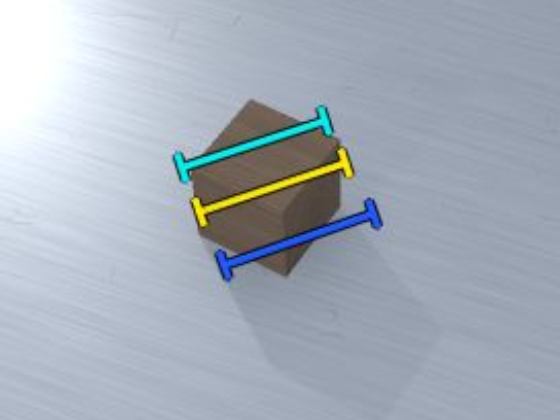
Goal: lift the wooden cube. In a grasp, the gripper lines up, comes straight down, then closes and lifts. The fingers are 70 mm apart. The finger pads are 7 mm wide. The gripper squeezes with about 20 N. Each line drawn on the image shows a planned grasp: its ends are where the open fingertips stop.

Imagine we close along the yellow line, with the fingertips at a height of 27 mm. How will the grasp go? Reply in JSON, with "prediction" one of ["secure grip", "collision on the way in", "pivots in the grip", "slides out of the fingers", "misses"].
{"prediction": "secure grip"}
